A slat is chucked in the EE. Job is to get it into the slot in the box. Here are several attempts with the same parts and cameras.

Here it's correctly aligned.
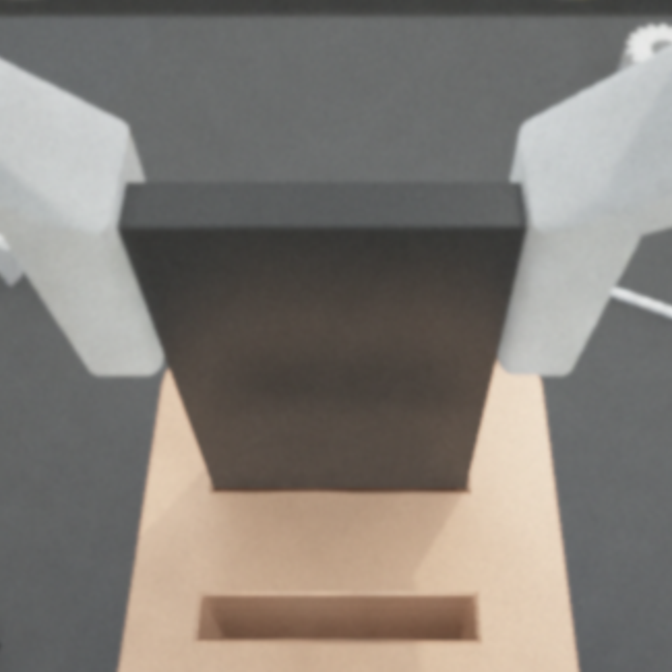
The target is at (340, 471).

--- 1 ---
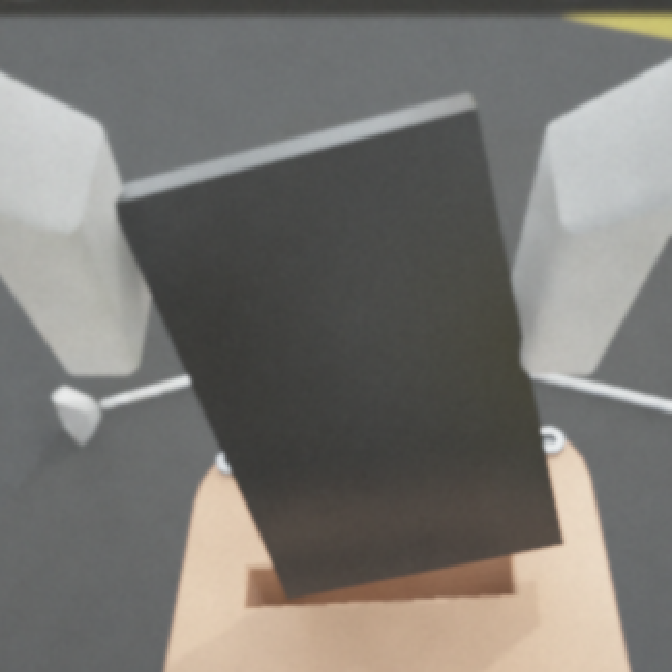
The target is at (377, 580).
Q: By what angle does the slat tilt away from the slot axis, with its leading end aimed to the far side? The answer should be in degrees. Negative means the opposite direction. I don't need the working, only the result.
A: -15

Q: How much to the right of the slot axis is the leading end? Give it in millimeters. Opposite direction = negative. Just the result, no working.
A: 7

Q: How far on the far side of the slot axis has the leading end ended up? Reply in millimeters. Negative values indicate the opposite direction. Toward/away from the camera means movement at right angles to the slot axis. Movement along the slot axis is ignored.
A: -2

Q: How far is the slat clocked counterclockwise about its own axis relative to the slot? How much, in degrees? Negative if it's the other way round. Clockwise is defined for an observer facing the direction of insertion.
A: 4
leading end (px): (422, 557)
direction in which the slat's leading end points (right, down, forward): [0.26, 0.83, 0.50]

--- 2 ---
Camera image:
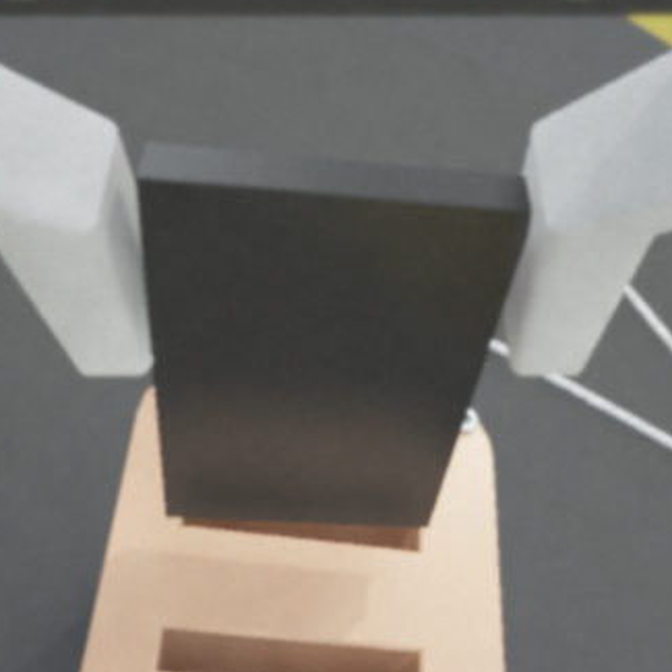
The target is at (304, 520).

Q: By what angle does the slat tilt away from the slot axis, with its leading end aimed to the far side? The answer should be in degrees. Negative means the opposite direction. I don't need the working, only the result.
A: -7

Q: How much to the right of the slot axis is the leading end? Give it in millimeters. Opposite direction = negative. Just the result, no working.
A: -1

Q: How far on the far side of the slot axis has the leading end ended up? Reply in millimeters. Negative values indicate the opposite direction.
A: -4

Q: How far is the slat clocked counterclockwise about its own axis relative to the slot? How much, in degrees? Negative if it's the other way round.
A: 2
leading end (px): (299, 506)
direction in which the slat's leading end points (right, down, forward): [-0.12, 0.68, 0.72]

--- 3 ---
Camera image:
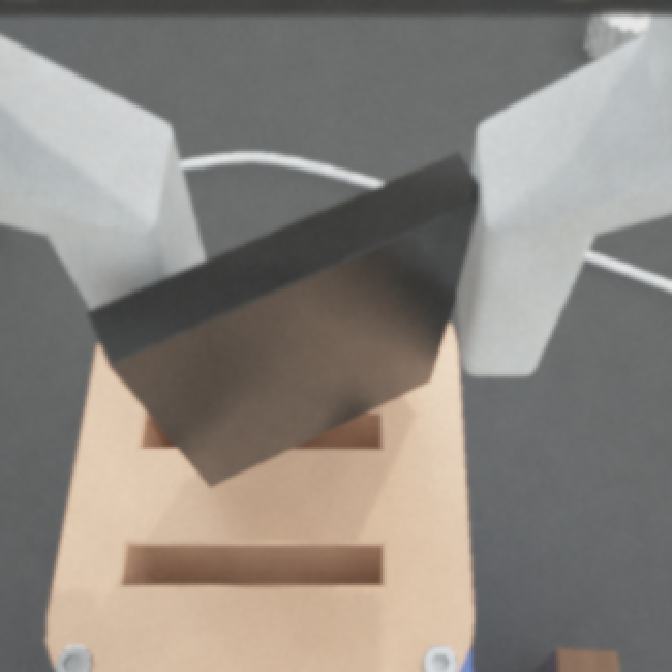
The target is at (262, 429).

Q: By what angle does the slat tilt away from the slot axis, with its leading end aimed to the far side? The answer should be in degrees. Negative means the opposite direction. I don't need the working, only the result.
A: 10

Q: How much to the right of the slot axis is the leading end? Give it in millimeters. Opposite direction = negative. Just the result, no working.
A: 9

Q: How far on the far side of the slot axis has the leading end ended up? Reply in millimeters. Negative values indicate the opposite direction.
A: -2

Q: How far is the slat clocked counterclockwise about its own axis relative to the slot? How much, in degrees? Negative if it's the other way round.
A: 27
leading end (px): (315, 418)
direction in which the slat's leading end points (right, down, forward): [-0.02, 0.35, 0.94]

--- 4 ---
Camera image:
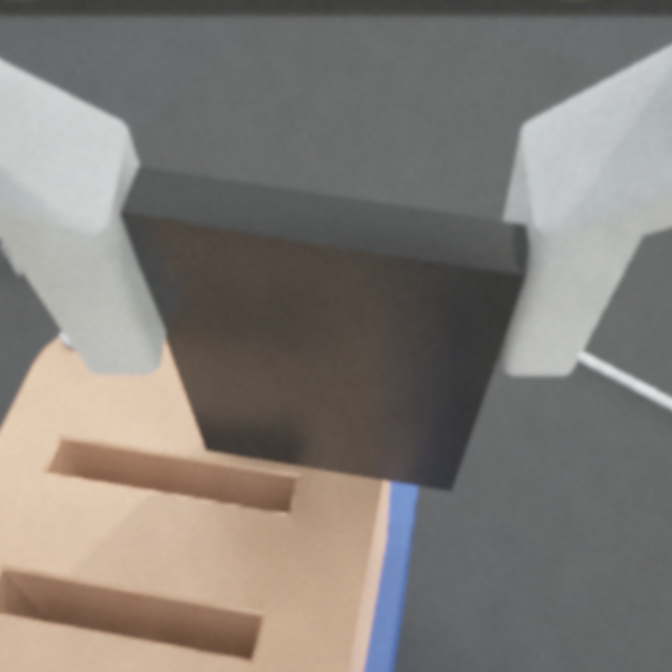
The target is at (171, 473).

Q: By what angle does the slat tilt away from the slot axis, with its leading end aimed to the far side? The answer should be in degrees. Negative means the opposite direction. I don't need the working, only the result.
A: 8

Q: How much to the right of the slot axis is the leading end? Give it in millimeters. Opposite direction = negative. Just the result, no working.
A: 26

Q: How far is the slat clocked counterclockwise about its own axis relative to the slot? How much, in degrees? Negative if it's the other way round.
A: 1
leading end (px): (331, 454)
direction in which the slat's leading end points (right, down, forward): [-0.03, 0.49, 0.87]

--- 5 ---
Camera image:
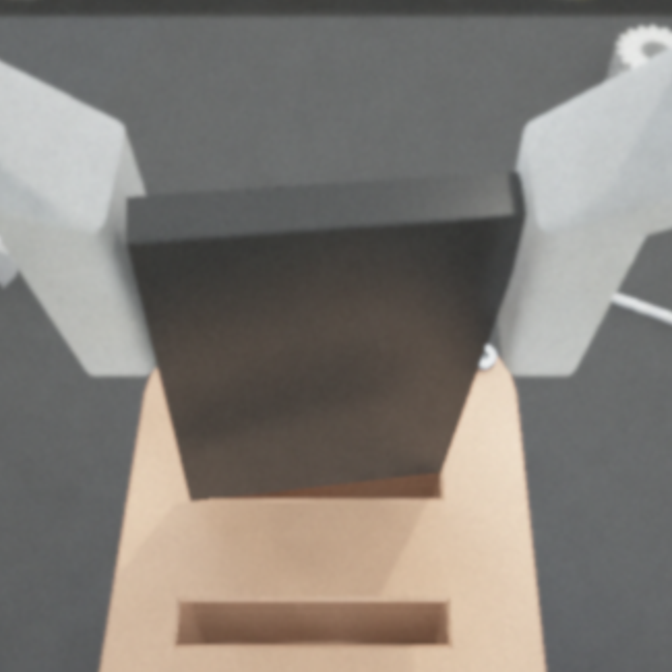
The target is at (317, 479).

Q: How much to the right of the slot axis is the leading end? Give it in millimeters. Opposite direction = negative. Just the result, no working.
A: 0

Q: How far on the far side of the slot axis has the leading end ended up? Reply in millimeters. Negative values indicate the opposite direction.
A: 0

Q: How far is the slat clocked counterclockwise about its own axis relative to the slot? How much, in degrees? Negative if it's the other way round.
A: 9
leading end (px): (316, 469)
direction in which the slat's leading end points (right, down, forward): [-0.08, 0.55, 0.83]

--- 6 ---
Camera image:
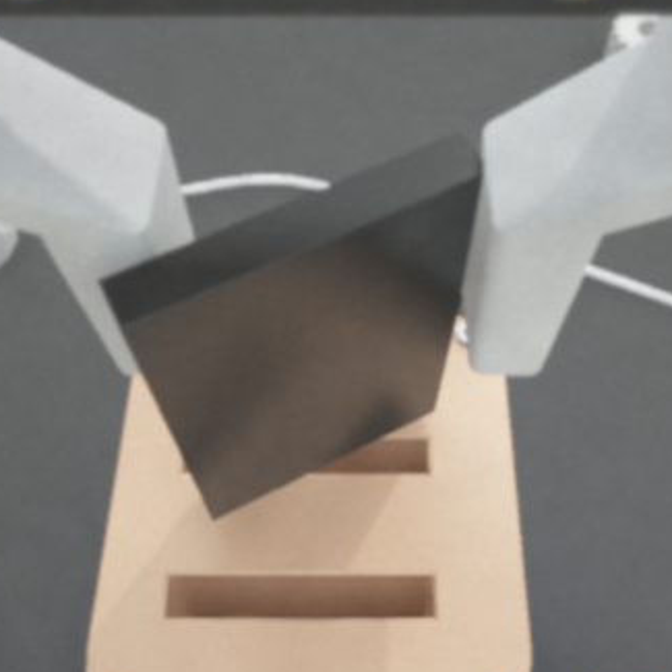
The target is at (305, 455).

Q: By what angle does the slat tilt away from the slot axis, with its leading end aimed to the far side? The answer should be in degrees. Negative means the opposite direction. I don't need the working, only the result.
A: 4

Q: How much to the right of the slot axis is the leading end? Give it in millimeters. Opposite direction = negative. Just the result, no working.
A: 2

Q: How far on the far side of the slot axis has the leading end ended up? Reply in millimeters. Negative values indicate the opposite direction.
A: 0

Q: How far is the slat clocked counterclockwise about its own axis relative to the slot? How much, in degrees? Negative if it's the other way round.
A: 28
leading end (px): (319, 449)
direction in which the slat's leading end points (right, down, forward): [-0.02, 0.47, 0.88]

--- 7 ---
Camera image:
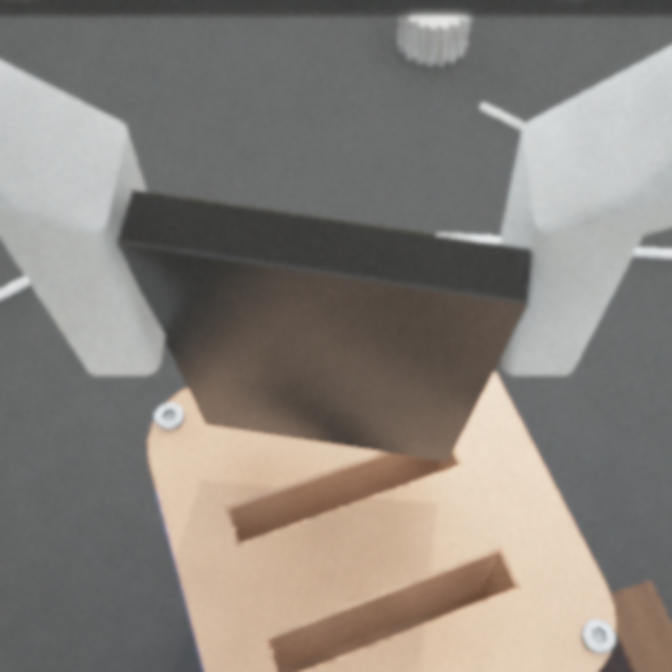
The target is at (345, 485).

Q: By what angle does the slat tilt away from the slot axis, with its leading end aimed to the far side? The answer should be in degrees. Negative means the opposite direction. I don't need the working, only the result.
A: 10

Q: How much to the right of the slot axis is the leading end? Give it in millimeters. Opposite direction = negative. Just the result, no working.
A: -2

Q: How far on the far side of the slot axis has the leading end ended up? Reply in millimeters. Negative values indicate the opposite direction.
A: 6

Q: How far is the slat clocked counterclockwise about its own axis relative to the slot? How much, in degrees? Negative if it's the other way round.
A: -29
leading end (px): (329, 426)
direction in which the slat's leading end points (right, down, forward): [-0.04, 0.38, 0.93]
